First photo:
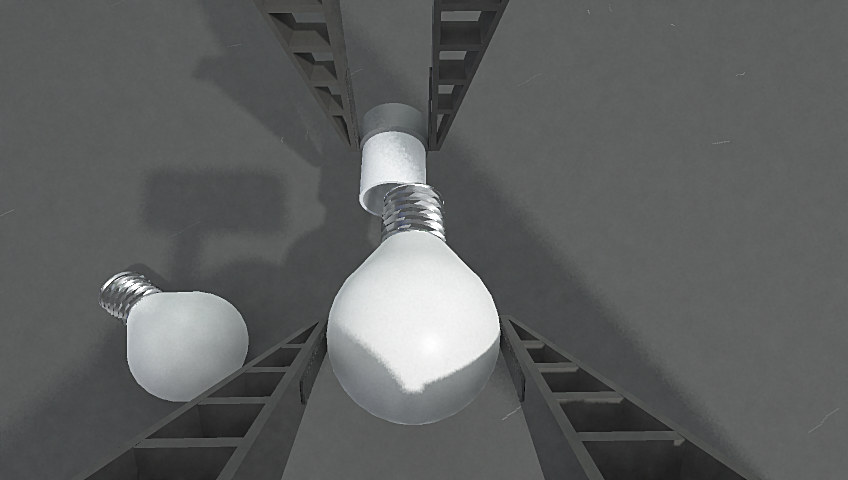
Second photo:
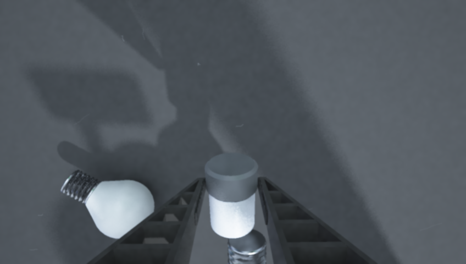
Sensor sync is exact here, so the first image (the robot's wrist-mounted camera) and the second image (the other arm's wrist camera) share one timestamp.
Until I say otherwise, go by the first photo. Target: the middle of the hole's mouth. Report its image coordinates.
[393, 200]
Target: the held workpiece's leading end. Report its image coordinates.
[413, 202]
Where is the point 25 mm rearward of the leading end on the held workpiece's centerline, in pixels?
[413, 250]
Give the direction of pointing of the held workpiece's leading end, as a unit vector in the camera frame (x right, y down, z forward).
[-0.01, -0.79, 0.61]
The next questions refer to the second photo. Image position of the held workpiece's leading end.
[246, 239]
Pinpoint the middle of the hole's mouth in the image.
[232, 221]
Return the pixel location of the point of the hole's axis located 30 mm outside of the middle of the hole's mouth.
[233, 253]
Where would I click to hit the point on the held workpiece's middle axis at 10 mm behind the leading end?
[246, 252]
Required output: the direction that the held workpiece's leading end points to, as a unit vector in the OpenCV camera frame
[-0.02, -0.98, -0.22]
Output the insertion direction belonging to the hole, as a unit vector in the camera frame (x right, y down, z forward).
[-0.02, -0.93, -0.38]
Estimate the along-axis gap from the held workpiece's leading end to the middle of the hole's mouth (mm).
7
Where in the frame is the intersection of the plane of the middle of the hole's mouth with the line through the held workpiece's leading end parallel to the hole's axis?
[246, 230]
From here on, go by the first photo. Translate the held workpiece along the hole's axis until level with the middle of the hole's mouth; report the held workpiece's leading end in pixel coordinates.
[413, 188]
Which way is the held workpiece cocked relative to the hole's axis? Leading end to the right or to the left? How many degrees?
0.2 degrees right
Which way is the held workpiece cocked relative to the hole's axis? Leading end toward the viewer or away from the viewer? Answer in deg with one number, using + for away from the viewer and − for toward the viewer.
9.3
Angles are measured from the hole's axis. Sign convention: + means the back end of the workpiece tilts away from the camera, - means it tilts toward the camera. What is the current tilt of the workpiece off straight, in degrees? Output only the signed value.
-9.3
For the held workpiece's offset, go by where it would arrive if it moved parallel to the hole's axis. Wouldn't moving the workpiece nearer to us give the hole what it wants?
No
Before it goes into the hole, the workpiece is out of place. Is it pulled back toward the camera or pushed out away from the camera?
Pulled back
